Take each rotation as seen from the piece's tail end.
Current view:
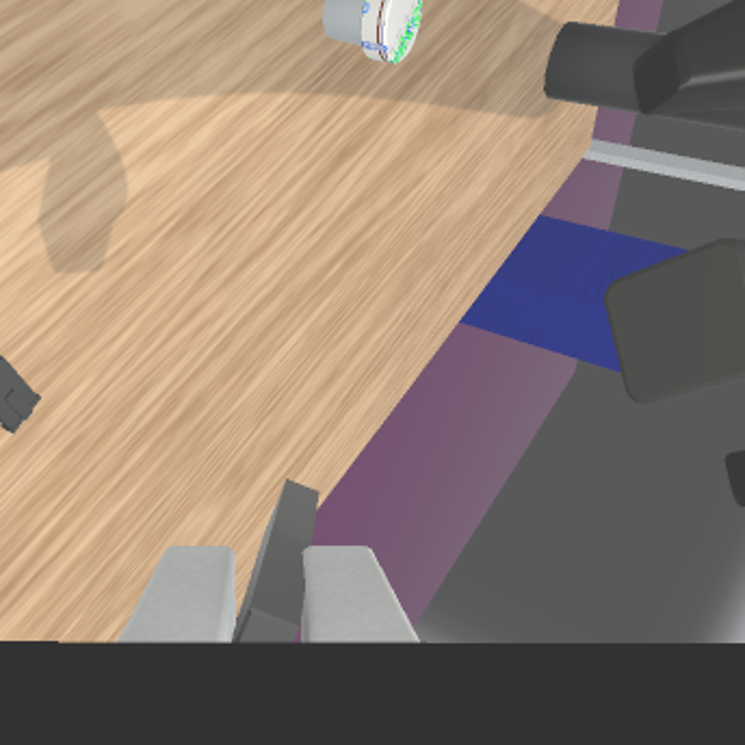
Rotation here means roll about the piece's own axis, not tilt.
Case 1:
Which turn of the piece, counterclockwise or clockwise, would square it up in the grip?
counterclockwise
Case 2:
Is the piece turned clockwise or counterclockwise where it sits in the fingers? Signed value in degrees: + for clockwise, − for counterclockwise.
20.7
